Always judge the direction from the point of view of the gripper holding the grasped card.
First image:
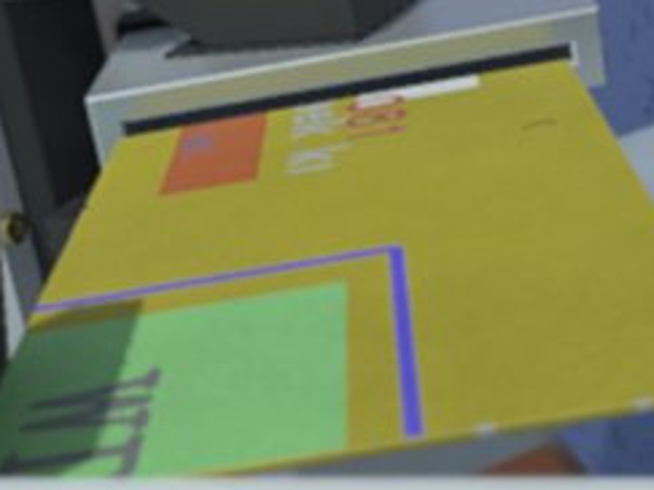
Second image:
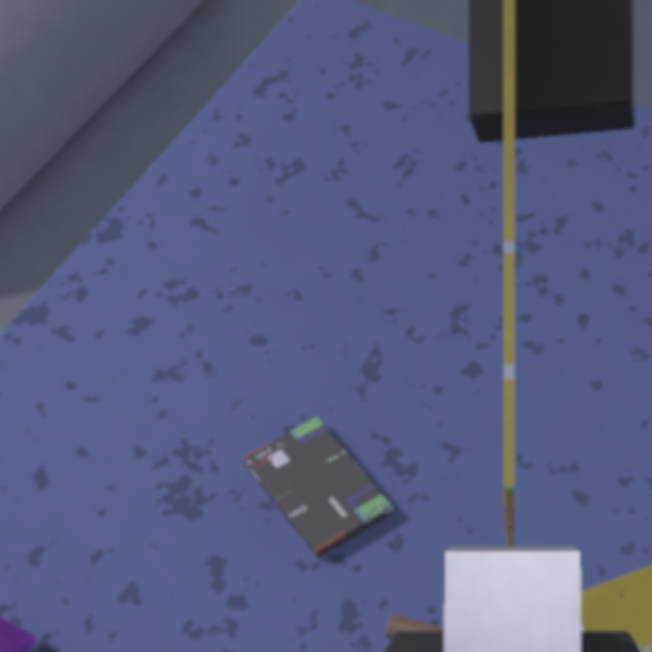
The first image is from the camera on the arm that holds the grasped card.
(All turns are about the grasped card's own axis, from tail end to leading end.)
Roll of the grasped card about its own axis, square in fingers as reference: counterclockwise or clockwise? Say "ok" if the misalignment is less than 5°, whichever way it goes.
Counterclockwise

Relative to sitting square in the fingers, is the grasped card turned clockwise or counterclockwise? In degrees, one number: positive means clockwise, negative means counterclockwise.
-10
